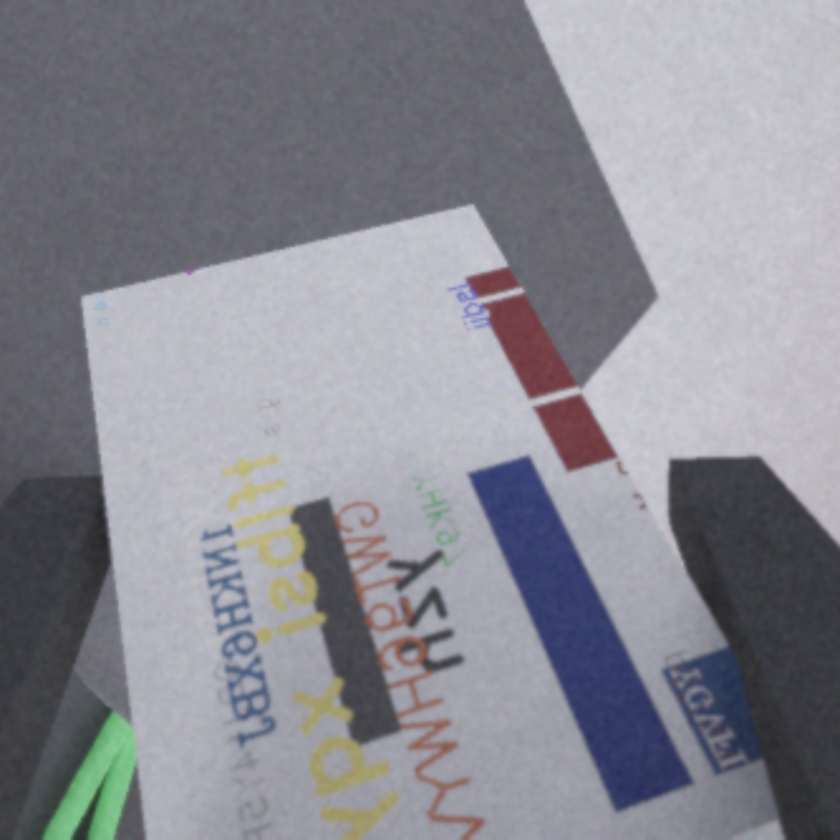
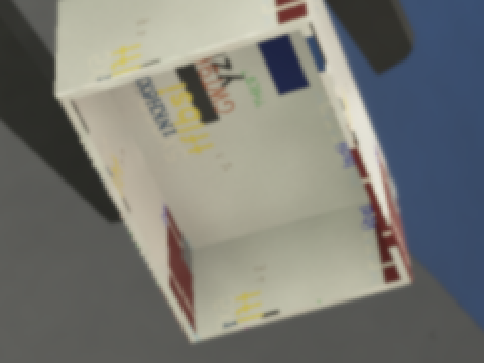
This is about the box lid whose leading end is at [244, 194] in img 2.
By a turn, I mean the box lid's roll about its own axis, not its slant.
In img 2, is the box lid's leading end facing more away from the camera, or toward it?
toward
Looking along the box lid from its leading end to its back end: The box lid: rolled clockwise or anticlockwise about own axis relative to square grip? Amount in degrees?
17° clockwise
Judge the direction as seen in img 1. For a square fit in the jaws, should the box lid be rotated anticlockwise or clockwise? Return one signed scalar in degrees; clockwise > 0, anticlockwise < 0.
17
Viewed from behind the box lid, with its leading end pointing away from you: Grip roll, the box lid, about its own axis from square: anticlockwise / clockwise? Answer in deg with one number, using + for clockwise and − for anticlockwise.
-17
